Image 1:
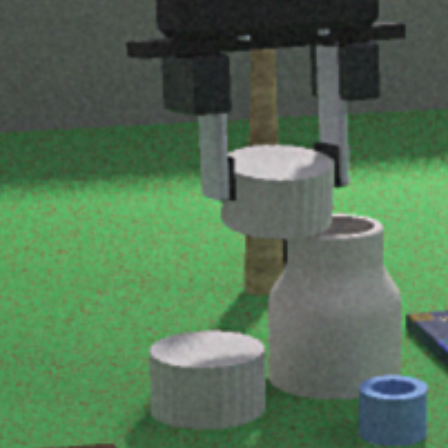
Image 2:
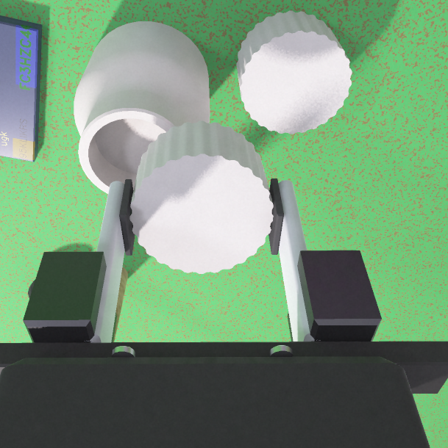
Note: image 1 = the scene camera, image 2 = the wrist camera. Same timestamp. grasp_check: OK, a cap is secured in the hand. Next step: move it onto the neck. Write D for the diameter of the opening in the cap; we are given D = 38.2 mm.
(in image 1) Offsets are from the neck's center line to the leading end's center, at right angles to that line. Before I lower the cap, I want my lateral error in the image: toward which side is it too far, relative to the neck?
The left.
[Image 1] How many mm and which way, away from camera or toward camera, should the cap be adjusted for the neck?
5.1 mm away from the camera.
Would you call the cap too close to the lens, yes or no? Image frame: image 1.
Yes
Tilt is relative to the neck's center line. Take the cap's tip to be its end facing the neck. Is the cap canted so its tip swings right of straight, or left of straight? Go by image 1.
Left
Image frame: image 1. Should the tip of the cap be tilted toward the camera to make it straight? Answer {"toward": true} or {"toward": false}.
{"toward": true}
